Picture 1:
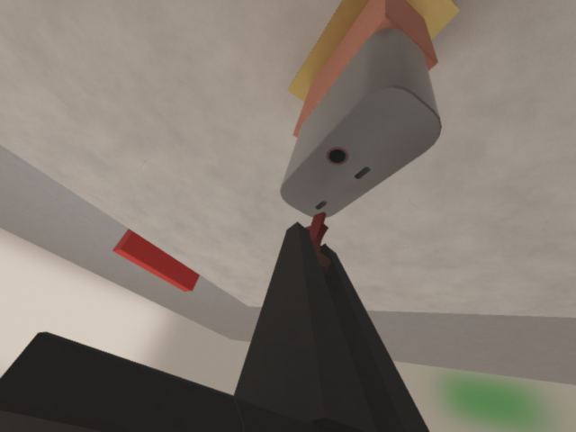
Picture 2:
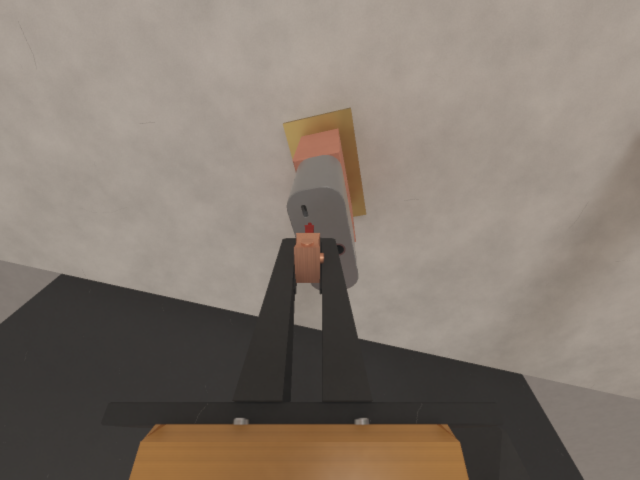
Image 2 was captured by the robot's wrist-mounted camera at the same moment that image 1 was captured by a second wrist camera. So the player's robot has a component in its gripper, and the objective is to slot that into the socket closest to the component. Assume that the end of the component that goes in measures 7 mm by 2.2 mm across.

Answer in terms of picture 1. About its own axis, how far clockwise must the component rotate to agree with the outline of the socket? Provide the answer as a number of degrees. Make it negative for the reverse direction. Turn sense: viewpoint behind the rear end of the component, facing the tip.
-12.3

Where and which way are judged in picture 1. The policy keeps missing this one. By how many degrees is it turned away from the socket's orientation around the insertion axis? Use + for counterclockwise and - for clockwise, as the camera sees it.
-12.3°

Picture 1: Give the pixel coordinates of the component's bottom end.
(320, 214)

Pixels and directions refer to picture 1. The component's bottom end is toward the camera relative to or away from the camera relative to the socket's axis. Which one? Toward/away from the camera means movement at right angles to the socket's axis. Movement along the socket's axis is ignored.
toward

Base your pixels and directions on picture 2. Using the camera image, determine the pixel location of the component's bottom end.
(310, 228)

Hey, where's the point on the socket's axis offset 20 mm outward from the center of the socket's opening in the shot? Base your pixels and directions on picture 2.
(301, 230)

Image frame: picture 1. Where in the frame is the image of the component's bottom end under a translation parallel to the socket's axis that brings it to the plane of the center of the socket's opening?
(323, 198)

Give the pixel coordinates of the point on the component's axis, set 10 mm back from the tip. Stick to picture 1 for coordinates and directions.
(314, 232)

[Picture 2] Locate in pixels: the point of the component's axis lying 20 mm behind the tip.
(308, 247)

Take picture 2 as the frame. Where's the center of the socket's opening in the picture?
(304, 211)

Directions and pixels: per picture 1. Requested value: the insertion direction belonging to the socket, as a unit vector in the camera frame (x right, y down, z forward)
[0.22, -0.78, 0.59]

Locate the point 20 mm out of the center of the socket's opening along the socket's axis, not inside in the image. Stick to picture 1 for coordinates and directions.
(314, 238)

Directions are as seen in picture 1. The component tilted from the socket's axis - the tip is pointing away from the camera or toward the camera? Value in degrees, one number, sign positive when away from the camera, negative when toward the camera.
-2.3

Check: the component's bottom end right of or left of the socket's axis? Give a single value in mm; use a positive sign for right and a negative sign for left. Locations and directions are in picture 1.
0.3

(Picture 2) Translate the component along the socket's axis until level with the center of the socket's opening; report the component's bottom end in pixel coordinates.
(311, 218)

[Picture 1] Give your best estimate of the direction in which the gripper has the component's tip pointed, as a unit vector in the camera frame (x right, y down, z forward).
[0.31, -0.78, 0.55]

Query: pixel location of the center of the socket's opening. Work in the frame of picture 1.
(321, 205)

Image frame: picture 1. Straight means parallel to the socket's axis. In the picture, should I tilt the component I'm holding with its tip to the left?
Yes
